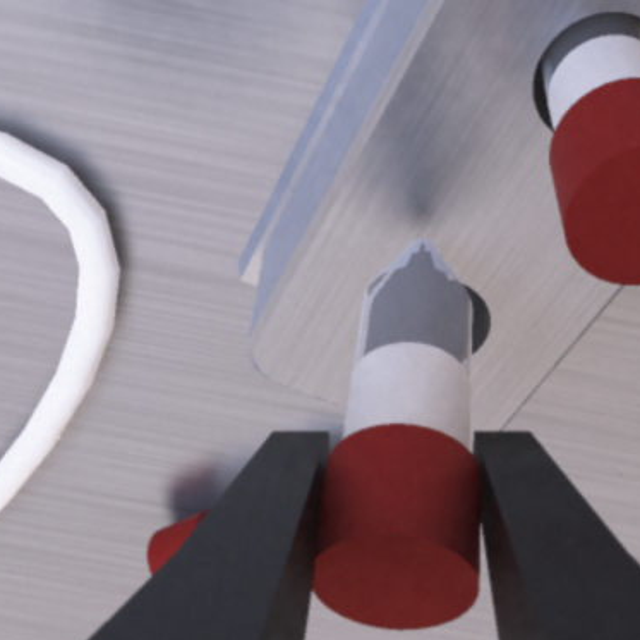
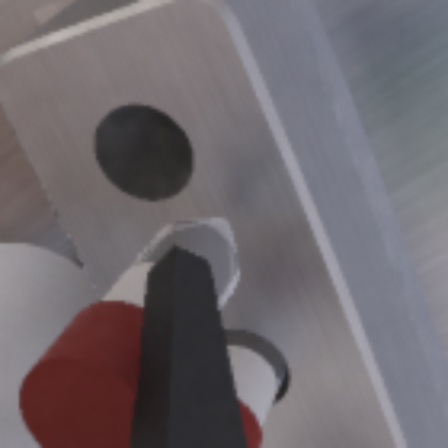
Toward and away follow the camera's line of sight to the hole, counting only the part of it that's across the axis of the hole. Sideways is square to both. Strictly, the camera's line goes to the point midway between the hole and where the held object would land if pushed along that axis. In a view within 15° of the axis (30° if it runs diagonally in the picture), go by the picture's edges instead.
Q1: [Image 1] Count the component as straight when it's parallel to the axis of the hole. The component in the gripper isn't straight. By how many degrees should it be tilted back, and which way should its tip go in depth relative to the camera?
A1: 2°, tip away from the camera
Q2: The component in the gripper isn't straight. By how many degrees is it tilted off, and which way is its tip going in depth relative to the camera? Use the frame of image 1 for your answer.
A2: 2°, tip toward the camera
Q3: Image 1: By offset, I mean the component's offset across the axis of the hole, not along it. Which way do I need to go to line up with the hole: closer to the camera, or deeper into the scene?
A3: Deeper into the scene.
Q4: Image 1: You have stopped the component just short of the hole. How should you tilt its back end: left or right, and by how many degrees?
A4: Right, 4°
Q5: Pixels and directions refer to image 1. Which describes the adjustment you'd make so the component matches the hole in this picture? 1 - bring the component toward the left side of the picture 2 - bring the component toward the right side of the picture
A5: 2
